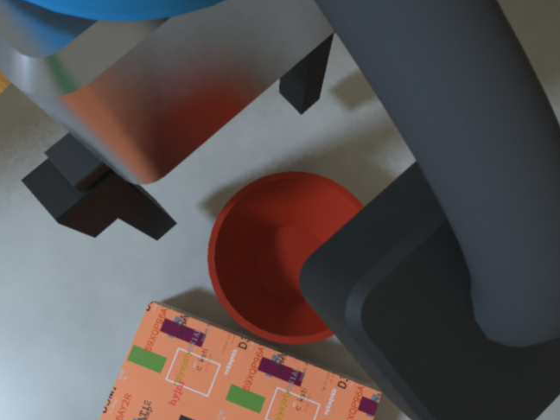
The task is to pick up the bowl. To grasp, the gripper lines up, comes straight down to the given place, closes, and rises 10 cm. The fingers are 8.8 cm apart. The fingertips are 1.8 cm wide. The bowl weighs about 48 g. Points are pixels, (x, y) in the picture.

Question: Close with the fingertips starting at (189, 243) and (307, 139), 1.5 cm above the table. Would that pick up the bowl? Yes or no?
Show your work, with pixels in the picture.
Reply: Way in: clear.
The fingers overlap it by 1.8 cm from their tips.
They only catch its edge, so the first finger pushes it aside.
Answer: No
